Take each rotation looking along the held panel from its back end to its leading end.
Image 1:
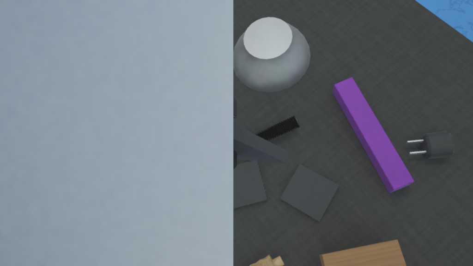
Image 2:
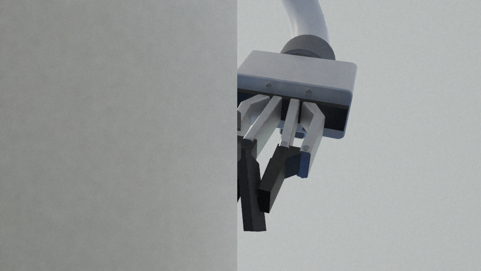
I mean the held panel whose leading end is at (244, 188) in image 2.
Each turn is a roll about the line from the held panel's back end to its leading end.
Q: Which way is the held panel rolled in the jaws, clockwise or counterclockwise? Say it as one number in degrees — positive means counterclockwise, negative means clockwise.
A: -19.8
